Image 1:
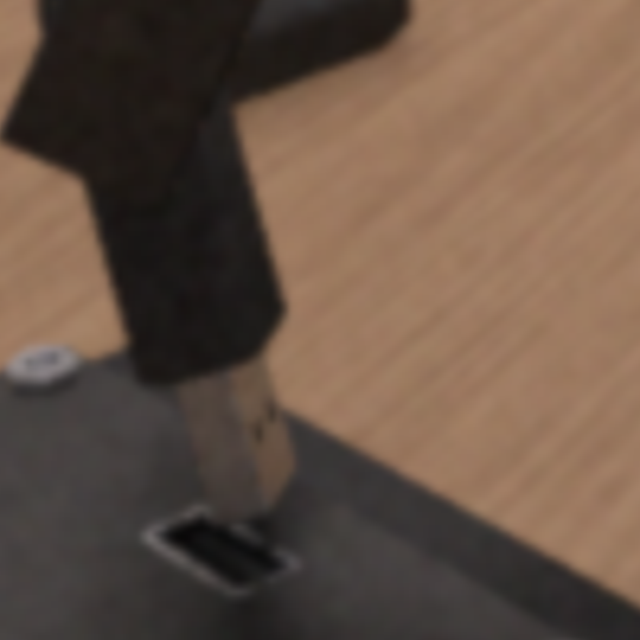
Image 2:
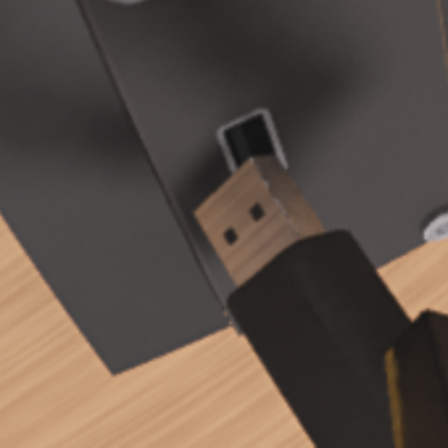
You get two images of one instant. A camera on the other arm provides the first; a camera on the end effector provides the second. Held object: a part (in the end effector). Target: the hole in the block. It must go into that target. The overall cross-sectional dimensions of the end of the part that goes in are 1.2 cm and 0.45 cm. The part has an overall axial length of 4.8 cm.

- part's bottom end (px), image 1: (256, 496)
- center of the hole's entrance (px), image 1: (220, 550)
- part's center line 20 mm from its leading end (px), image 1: (189, 254)
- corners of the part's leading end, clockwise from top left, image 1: (243, 478), (297, 465), (269, 515), (213, 529)
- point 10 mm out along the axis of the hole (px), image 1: (207, 434)
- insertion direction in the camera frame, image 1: [0.06, 0.97, 0.23]
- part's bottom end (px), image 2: (233, 182)
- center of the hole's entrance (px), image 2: (253, 151)
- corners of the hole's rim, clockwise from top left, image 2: (221, 130), (262, 111), (282, 170), (244, 188)
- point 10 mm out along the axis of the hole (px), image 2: (290, 209)
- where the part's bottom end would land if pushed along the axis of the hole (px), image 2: (223, 165)
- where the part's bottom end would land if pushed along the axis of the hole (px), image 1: (259, 530)

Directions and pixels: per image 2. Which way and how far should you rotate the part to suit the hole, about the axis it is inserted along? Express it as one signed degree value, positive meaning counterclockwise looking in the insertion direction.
+43°

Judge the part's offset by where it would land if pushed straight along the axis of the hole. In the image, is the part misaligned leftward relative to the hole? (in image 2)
Yes

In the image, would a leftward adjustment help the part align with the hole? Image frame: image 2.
No

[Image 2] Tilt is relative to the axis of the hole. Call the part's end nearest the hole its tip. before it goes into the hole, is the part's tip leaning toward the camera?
yes

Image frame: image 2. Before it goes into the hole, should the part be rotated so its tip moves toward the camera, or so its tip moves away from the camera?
It should be rotated so its tip moves away from the camera.

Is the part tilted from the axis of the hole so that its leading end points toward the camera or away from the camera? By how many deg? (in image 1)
toward, 13°
